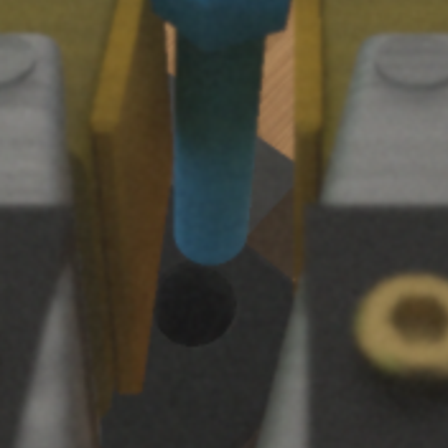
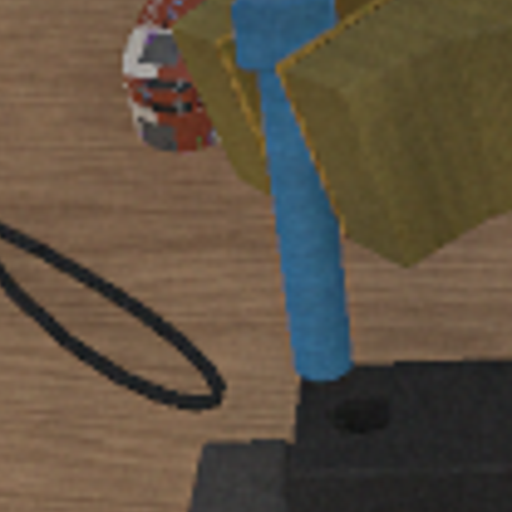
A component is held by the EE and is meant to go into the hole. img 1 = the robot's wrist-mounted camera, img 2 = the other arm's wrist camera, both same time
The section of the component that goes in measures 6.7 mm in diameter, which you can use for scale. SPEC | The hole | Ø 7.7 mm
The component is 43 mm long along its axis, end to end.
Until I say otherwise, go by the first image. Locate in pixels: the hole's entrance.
[194, 303]
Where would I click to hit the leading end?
[210, 234]
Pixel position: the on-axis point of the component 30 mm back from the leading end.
[220, 41]
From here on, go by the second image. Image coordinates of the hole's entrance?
[361, 412]
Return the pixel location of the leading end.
[324, 370]
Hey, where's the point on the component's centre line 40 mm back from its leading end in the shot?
[285, 22]
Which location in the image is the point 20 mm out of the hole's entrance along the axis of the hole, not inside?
[351, 259]
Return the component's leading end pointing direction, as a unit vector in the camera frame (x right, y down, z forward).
[0.06, 0.90, 0.44]
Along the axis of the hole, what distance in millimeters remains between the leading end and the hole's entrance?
7 mm
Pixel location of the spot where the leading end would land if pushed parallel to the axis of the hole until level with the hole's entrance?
[328, 418]
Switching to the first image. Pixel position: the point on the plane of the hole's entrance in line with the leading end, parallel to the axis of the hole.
[212, 266]
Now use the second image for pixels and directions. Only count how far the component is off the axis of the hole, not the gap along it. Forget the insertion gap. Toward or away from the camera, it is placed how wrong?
Too much toward the camera
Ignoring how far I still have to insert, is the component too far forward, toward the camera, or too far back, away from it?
It's too far forward.
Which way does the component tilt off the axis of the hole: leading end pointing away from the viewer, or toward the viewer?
toward
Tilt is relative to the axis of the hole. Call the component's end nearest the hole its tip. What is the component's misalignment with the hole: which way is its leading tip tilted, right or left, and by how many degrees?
Right, 2 degrees
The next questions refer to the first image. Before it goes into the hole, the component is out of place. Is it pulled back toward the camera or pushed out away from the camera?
Pushed out
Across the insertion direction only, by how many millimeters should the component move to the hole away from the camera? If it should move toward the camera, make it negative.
-3 mm
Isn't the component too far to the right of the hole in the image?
Yes
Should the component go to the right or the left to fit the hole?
It should go to the left.
